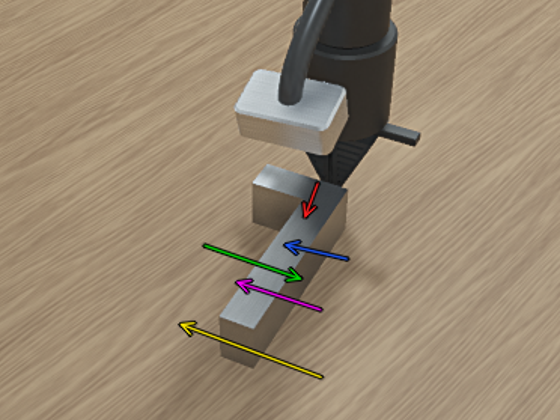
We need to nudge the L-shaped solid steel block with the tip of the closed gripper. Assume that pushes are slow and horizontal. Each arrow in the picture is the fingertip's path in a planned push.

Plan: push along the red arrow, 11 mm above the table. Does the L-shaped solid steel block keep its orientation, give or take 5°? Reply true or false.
true

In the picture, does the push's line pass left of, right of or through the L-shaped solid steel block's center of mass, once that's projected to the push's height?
Through it

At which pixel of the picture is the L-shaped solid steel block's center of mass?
(286, 254)

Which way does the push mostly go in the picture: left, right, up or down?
down
